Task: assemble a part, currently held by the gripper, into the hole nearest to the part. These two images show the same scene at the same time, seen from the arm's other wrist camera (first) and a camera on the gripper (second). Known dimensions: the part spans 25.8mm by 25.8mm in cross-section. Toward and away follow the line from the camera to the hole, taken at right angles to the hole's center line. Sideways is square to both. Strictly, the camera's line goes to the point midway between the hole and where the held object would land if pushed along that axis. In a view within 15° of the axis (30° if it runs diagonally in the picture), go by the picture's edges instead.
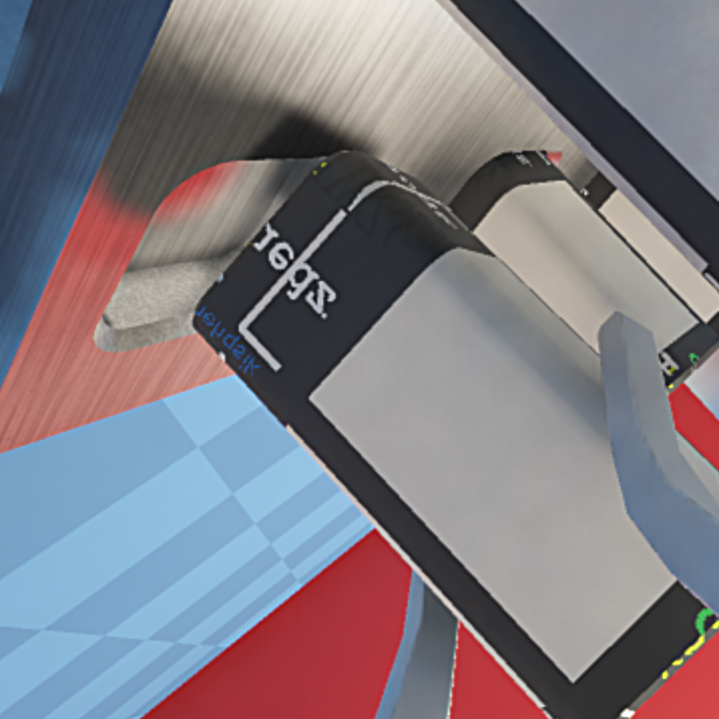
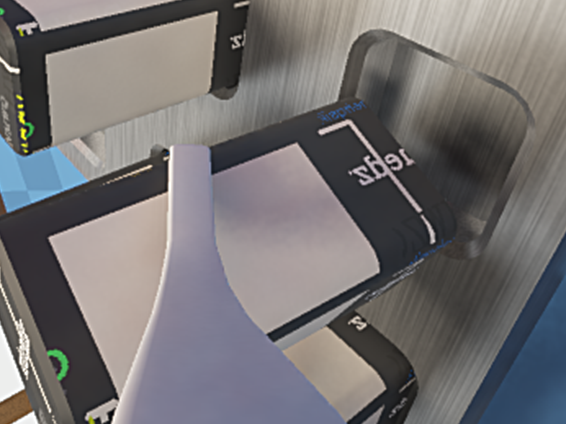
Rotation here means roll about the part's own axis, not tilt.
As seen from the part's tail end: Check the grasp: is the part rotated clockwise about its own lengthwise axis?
Yes

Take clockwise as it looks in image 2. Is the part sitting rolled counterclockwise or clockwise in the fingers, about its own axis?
Clockwise

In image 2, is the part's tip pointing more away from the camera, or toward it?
Away

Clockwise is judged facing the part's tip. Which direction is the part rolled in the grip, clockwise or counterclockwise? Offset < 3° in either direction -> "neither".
Counterclockwise
